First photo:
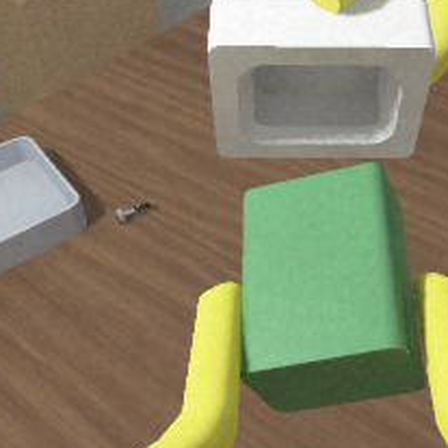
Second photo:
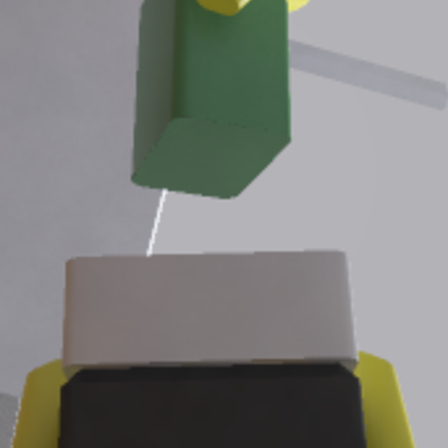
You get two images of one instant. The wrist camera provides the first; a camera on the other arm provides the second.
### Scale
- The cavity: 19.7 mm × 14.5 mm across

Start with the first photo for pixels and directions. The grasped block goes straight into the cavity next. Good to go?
Not yet. Tilt the grasped block's tail end 2.0° to the far side, pivoting on its leading end. Roll it 19.9° clockwise, as seen from its tail end. Then slide it straight in.

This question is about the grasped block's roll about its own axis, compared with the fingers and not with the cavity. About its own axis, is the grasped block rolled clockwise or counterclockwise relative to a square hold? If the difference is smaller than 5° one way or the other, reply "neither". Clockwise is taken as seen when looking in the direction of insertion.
Counterclockwise
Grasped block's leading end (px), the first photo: (324, 203)
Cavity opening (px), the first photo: (319, 107)
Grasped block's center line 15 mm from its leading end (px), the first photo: (331, 307)
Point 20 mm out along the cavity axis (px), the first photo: (323, 225)
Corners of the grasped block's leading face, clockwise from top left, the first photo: (239, 191), (380, 159), (404, 215), (275, 242)
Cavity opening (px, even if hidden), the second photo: (208, 306)
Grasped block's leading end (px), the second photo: (207, 161)
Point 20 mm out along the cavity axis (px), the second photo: (203, 137)
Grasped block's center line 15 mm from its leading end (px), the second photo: (209, 48)
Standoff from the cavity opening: 16.8 mm
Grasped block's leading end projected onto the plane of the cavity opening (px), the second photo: (211, 305)
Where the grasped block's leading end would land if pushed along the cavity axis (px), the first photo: (320, 105)

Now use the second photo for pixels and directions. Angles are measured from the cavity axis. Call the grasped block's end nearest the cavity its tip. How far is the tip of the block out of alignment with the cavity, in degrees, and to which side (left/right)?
2.1 degrees, left
